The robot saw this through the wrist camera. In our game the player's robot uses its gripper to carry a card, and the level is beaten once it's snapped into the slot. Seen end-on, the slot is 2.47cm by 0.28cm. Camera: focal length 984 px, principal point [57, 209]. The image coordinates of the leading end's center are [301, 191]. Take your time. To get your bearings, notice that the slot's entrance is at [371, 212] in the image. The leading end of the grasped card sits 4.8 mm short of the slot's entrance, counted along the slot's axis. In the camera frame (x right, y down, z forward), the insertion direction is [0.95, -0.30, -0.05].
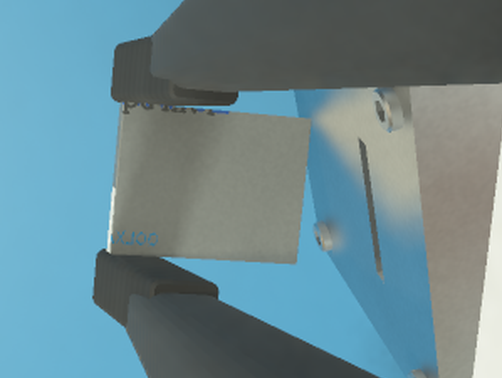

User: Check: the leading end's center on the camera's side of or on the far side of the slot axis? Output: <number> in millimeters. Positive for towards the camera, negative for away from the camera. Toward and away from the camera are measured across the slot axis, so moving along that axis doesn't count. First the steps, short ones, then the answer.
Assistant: Leading end at [301, 191], slot at [371, 212]
Gap along the axis ≈ 4.8 mm
Pushed straight in, it lands at [330, 182]
Its miss has a component of 29.8 px away from the camera
Scale that way ≈ 1.54 px/mm
Offset = 29.8 / 1.54 = 19.4 mm
Answer: -19.4
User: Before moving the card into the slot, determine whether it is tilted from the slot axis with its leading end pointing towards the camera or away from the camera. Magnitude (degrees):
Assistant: 17 degrees away
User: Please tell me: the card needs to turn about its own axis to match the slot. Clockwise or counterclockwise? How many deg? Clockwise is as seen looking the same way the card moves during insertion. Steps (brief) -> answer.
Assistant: Across its leading end, its midline runs from [294, 263] to [309, 118]
Matched to the slot, that would run from [281, 252] to [323, 126]
So it's rolled about 25° counterclockwise
Answer: 25 degrees clockwise
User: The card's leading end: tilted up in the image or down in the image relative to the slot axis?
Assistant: down
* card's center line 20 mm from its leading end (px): [186, 183]
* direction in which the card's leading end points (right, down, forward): [0.98, 0.06, 0.21]
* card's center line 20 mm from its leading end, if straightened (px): [185, 227]
